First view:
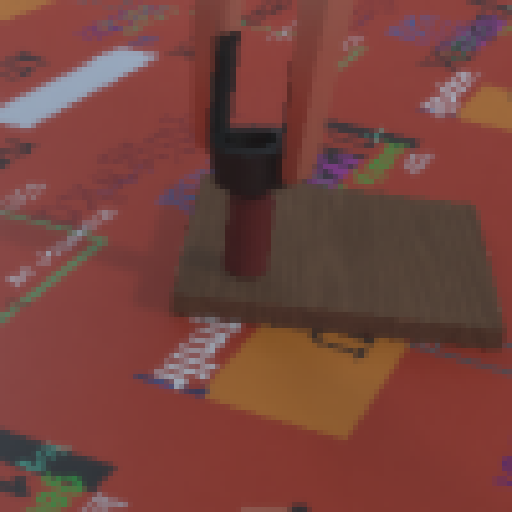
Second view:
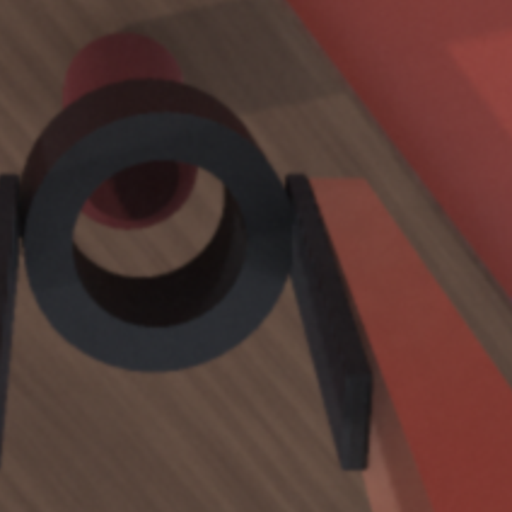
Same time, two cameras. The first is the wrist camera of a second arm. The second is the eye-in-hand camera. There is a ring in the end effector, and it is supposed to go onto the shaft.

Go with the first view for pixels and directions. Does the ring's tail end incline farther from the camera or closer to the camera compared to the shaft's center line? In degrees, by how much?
1° closer

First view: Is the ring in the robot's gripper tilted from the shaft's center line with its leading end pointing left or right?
Right

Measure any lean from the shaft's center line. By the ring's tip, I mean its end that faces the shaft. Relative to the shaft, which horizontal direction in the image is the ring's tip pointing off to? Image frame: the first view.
Right

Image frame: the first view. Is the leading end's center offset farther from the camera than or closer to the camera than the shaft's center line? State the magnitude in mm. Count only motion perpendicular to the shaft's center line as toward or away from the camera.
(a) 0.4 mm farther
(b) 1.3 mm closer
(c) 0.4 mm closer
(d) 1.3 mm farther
d

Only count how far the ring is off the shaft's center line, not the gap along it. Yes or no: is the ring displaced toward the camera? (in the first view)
No
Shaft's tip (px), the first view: (253, 192)
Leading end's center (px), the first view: (253, 178)
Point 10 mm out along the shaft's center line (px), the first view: (257, 155)
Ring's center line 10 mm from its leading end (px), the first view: (252, 141)
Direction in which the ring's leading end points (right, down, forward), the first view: [-0.01, 0.86, 0.51]
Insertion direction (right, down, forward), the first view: [-0.13, 0.87, 0.48]
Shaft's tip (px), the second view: (130, 175)
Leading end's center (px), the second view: (143, 199)
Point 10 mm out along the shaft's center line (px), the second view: (133, 226)
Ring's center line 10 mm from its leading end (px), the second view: (159, 242)
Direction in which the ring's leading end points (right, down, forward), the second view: [-0.09, -0.20, 0.98]
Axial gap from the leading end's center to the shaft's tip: 3.3 mm
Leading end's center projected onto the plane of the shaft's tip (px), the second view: (142, 183)
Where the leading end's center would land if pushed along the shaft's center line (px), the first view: (252, 190)
